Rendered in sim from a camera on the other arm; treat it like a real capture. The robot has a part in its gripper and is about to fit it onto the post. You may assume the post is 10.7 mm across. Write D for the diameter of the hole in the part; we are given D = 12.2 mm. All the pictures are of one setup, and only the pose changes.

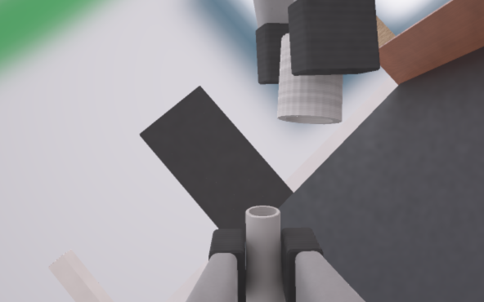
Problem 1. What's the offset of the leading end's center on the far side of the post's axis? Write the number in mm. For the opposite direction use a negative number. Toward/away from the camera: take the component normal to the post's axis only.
-18.6
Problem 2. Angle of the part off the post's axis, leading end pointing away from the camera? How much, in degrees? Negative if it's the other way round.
-14

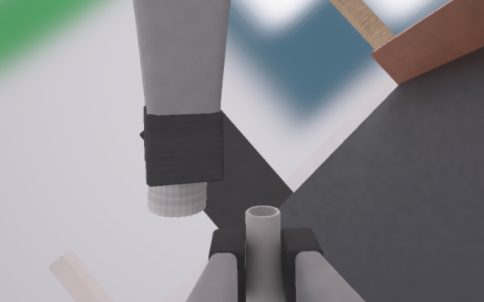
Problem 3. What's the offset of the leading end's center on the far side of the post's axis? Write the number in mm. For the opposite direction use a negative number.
-7.2
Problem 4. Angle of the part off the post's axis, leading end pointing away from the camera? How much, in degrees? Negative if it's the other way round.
4

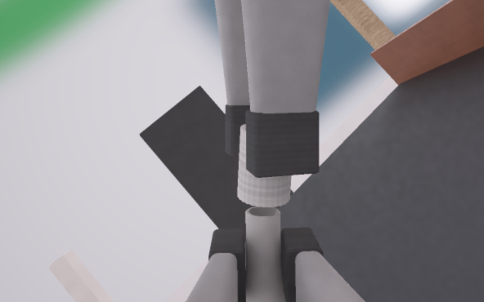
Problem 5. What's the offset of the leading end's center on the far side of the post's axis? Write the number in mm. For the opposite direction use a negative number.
1.5
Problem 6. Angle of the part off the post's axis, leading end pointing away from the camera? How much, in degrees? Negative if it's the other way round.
5

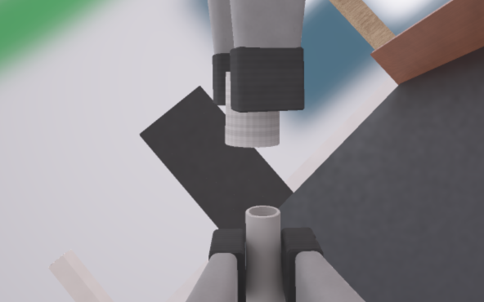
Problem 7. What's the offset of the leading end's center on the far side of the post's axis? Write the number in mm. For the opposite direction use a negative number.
-1.7
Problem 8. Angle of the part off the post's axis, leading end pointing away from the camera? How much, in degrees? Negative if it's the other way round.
-2

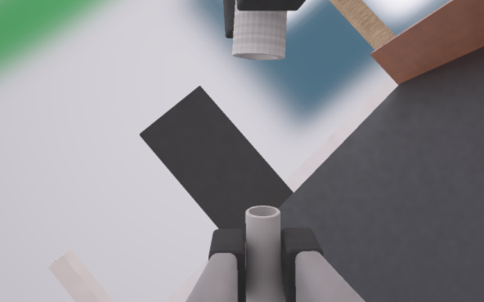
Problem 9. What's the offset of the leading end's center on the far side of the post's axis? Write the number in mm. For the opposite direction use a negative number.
2.1
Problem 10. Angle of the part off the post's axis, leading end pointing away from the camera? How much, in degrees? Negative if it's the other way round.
-4

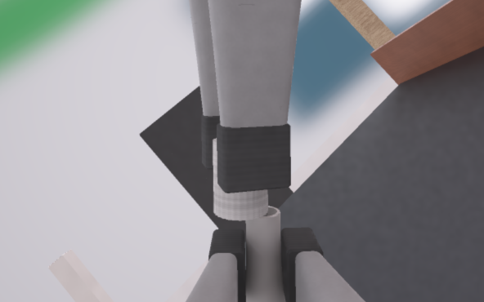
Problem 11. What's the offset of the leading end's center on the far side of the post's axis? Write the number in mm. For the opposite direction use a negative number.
-2.0
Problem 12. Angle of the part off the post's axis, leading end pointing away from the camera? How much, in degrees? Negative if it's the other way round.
0

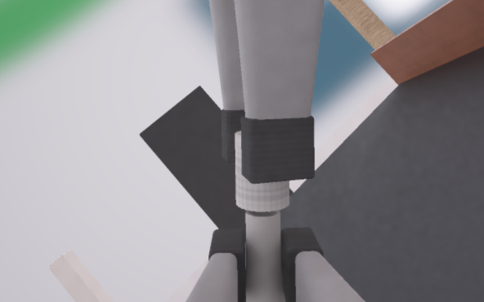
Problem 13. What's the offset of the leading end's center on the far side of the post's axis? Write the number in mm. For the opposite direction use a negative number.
0.0
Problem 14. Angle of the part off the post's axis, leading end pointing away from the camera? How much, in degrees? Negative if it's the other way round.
0

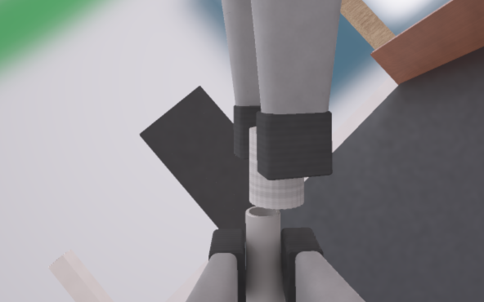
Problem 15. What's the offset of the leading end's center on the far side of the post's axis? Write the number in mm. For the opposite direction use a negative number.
-2.6
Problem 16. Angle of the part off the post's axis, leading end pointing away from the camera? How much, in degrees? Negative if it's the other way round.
-1
